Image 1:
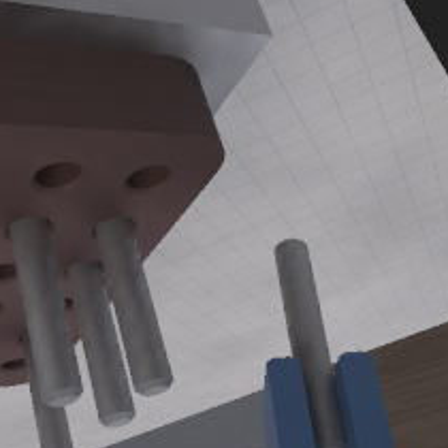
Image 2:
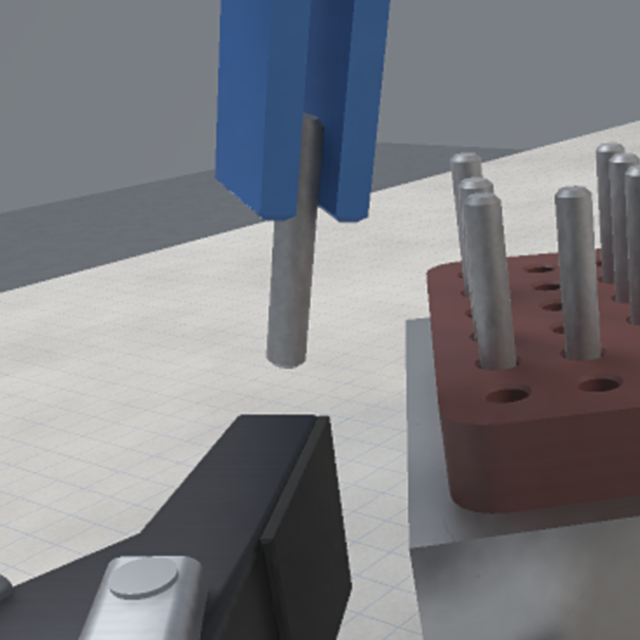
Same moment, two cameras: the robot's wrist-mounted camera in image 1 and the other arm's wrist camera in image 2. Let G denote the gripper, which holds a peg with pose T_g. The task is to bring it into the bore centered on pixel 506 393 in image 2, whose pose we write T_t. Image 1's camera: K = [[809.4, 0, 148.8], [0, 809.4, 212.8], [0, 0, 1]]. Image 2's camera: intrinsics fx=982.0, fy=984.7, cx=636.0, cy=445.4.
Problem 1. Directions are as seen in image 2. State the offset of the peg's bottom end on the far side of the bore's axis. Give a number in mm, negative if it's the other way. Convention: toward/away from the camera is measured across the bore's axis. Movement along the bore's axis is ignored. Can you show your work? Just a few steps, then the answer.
Image 2: tip at (285, 363), bore at (506, 393)
Image 1: tip at (289, 245), bore at (149, 180)
Let g be the gap along the axis, d the offset away from image 2's camera, and s the offset to the right in image 2
s ≈ -30.2 mm
In image 2 it looks 7.3 mm out along the axis: 0.93 g + 0.37 d + 0.04 s = 7.3
In image 1 it looks 19.3 mm across the axis (right is positive): -0.49 d - 0.87 s = 19.3
Solving: g = 3.5 mm, d = 14.2 mm
=> +14.2
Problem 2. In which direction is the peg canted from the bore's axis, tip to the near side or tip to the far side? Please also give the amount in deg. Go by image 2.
Far side, 5 degrees
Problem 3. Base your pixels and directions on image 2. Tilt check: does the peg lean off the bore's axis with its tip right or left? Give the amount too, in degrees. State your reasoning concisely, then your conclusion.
Tip at (285, 363)
20 mm back along its center line: (294, 230)
If it were straight, that would be at (258, 227)
The difference has a component of 36.3 px right
At about 7.6 px/mm, that's 36.3 / 7.6 = 4.8 mm
Its back end leans asin(4.8 / 20) = 14° that way, so its tip points left
=> Left, 14 degrees
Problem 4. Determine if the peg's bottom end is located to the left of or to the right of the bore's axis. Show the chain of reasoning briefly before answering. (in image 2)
Tip at (285, 363), bore at (506, 393)
Gap along the axis ≈ 3.6 mm
Pushed straight in, it lands at (290, 386)
Its miss has a component of 212.9 px left
Scale that way ≈ 7.05 px/mm
Offset = 212.9 / 7.05 = 30.2 mm
=> Left
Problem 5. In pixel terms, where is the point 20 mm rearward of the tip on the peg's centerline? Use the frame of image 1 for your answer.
(310, 353)
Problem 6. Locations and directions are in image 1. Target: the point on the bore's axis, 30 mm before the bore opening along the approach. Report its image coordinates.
(209, 388)
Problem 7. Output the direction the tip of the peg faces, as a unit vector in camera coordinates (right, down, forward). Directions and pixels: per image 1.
[-0.05, -0.79, 0.61]
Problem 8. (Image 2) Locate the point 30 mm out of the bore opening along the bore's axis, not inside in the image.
(485, 178)
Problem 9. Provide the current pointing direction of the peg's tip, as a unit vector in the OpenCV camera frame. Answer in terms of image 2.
[-0.22, 0.88, 0.43]
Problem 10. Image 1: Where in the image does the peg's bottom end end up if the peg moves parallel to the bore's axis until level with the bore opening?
(283, 226)
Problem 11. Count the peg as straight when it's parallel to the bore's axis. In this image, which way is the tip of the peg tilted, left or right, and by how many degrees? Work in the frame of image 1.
Right, 9 degrees
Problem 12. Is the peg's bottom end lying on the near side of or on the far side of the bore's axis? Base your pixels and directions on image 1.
Far side
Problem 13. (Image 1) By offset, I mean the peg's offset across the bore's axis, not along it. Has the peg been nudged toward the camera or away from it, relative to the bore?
Away from it
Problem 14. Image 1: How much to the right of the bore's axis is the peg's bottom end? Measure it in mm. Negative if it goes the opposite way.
+16.8
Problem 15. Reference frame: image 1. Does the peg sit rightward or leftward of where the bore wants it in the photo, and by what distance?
Rightward, 16.8 mm
